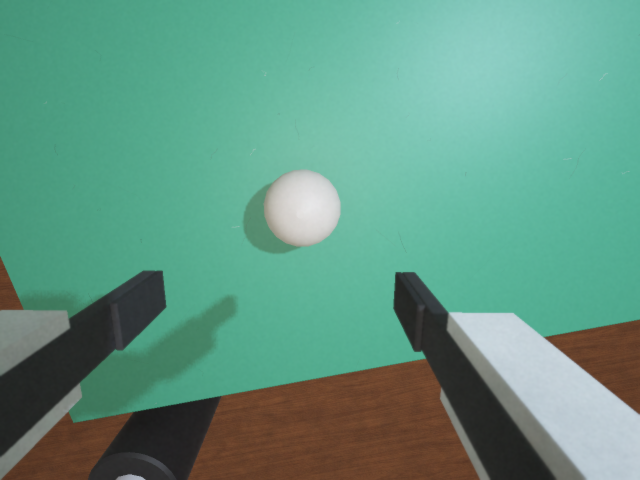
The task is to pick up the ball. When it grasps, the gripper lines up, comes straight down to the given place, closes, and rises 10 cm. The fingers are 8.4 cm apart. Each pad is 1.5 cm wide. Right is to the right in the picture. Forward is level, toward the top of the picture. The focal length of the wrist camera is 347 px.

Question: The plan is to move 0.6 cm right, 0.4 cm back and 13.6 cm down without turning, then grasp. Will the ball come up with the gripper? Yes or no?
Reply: Yes

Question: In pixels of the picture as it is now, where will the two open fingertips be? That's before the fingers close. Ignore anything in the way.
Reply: (251, 226) and (363, 227)

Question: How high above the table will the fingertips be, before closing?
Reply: 3.6 cm

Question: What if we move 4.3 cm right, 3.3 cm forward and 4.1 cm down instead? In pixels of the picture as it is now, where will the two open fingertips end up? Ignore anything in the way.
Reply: (290, 188) and (472, 190)
